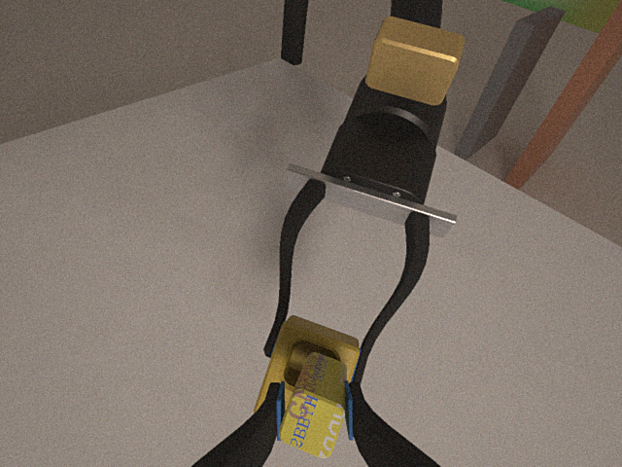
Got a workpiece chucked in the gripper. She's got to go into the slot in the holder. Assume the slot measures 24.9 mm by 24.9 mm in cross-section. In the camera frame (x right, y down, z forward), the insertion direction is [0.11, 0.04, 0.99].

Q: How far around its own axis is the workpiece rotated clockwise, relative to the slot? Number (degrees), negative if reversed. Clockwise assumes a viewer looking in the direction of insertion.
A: +1

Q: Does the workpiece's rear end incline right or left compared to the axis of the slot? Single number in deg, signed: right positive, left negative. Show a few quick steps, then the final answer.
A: Tip at [322, 376]
50 mm back along its center line: [312, 420]
If it were straight, that would be at [312, 420]
The difference has a component of 0.0 px left
At about 2.66 px/mm, that's 0.0 / 2.66 = 0.0 mm
Its rear end leans asin(0.0 / 50) = 0° that way
Final answer: 0

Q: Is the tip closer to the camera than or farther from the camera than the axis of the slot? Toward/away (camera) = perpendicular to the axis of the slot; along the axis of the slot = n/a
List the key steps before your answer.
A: Tip at [322, 376], slot at [309, 368]
Gap along the axis ≈ 1.7 mm
Pushed straight in, it lands at [323, 375]
Its miss has a component of 1.7 px farther from the camera
Scale that way ≈ 1.93 px/mm
Offset = 1.7 / 1.93 = 0.9 mm
Final answer: Farther

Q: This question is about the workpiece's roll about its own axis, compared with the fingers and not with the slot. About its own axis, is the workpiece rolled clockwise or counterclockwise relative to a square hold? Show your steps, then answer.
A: Across its tip, its midline runs from [305, 369] to [340, 383]
Square in the fingers, that would run from [304, 375] to [341, 377]
So it's rolled about 20° clockwise
Final answer: Clockwise

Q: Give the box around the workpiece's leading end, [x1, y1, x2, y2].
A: [298, 351, 347, 401]

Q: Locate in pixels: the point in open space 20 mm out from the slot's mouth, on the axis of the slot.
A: [304, 382]

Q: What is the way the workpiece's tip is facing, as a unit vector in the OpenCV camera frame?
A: [0.11, 0.04, 0.99]

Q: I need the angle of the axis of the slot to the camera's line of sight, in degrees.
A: 19°
